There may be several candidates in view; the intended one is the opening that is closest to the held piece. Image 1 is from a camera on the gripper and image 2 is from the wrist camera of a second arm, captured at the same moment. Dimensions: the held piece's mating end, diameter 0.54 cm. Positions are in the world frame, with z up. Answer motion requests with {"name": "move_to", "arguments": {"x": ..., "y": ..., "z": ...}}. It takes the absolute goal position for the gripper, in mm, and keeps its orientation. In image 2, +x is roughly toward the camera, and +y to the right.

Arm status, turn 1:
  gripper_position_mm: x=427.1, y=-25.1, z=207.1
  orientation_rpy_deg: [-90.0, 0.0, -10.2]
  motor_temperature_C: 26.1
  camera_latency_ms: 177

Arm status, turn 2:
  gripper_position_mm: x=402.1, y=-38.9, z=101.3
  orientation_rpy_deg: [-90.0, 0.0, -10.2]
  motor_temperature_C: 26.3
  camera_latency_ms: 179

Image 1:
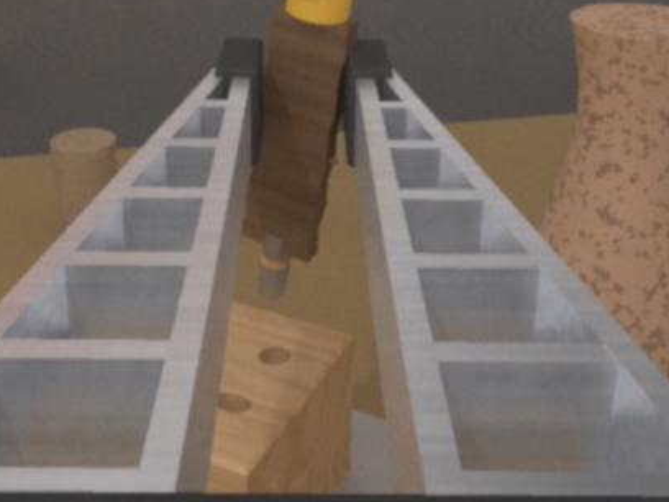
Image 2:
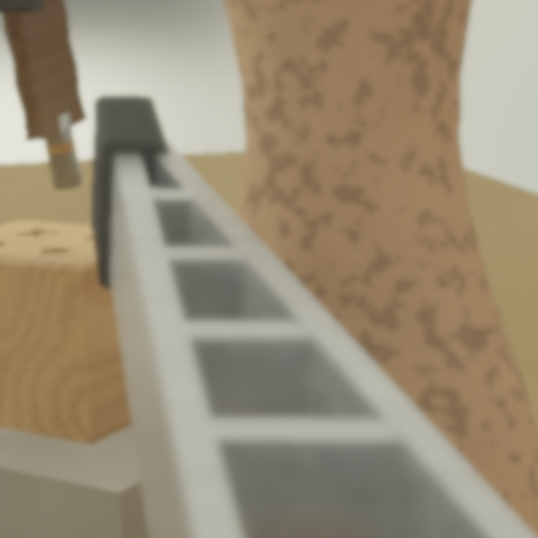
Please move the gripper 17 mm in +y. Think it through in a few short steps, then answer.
Now at x=402.1, y=-38.9, z=101.3
Move by x=0.0, y=17.0, z=0.0
x: 402.1 + 0.0 = 402.1
y: -38.9 + 17.0 = -21.9
z: 101.3 + 0.0 = 101.3
=> {"name": "move_to", "arguments": {"x": 402.1, "y": -21.9, "z": 101.3}}
